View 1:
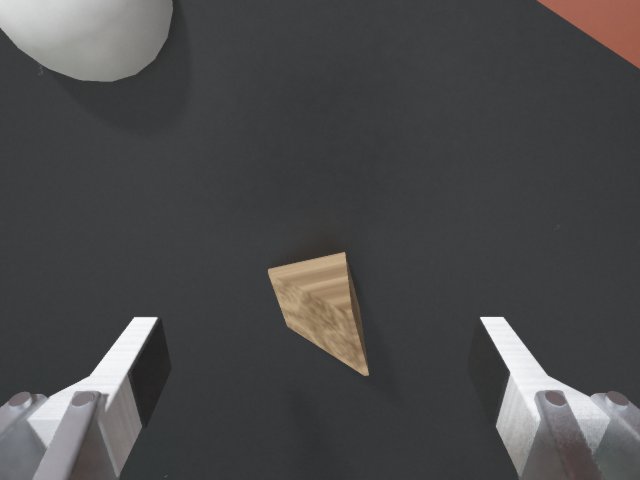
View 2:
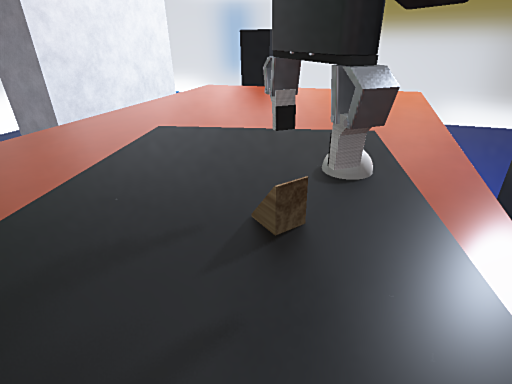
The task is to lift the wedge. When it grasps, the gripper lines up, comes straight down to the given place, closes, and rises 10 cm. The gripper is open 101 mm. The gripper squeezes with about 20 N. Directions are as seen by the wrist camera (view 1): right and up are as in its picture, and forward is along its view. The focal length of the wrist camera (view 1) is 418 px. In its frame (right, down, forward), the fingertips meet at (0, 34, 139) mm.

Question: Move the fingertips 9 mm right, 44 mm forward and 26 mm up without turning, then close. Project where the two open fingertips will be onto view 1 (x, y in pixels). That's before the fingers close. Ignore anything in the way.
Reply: (224, 258) and (455, 258)

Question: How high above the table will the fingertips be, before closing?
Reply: 22 mm

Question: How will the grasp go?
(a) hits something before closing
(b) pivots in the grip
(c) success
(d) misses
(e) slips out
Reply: e

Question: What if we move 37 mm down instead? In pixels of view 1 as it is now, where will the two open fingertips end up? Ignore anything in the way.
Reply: (167, 456) and (470, 455)

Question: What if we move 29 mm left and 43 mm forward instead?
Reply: (136, 319) and (368, 319)

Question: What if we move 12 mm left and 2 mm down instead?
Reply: (131, 349) and (435, 349)
